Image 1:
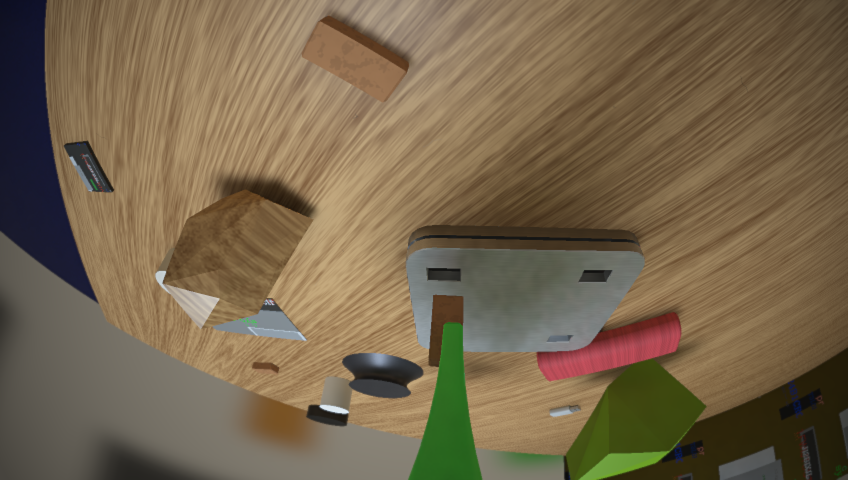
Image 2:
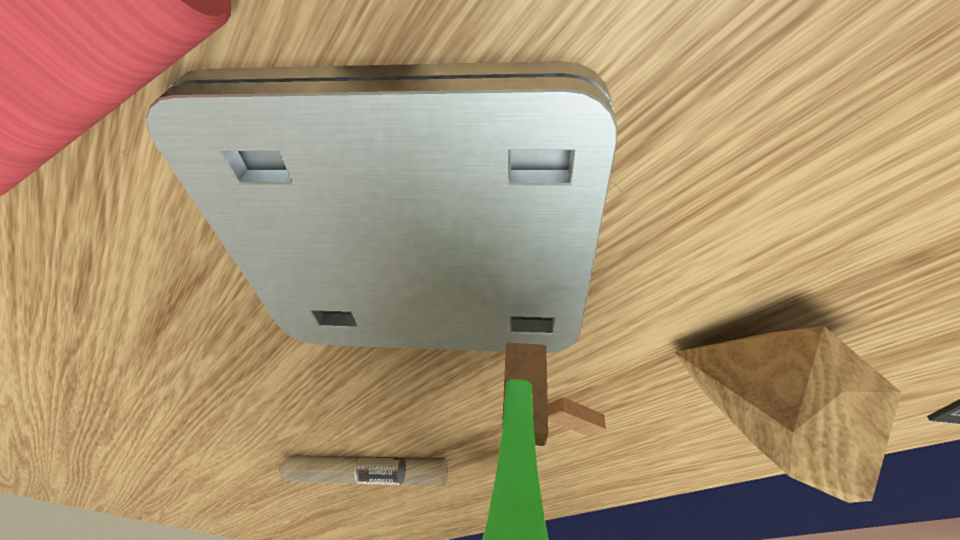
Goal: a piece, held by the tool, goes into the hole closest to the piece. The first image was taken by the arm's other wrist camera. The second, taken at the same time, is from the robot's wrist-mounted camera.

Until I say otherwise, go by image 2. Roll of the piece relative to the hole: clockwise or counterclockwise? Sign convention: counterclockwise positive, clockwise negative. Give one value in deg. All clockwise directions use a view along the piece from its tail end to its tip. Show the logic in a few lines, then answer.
Across its tip, its midline runs from (508, 347) to (542, 349)
Matched to the hole, that would run from (508, 348) to (542, 349)
So it's rolled about 2° clockwise
So: -2
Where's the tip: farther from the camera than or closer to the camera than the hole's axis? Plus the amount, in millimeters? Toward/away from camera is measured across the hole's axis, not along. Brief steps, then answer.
Image 2: tip at (525, 348), hole at (532, 325)
Image 1: tip at (448, 299), hole at (443, 275)
Let g be the gap along the axis, d the offset away from image 2's camera, and s the offset to the right in image 2
s ≈ -2.0 mm
In image 2 it looks 6.6 mm out along the axis: 0.82 g + 0.57 d = 6.6
In image 1 it looks 9.1 mm out along the axis: 0.81 g - 0.58 d + 0.04 s = 9.1
Solving: g = 9.7 mm, d = -2.3 mm
So: closer, 2.3 mm
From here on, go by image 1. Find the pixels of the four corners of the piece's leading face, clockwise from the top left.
(435, 294), (461, 295), (460, 303), (435, 302)
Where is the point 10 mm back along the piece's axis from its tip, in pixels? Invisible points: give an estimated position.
(447, 322)
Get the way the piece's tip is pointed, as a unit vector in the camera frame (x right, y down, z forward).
[0.08, -0.75, 0.66]
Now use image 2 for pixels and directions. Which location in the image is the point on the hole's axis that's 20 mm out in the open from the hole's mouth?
(532, 385)
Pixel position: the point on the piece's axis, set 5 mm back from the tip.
(525, 363)
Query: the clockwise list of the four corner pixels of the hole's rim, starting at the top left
(511, 317), (554, 318), (552, 334), (511, 332)
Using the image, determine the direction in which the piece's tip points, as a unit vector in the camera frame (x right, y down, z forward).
[0.08, -0.75, 0.66]
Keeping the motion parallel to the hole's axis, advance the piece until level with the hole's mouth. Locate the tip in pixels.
(525, 321)
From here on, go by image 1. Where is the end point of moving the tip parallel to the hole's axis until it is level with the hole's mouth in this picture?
(449, 278)
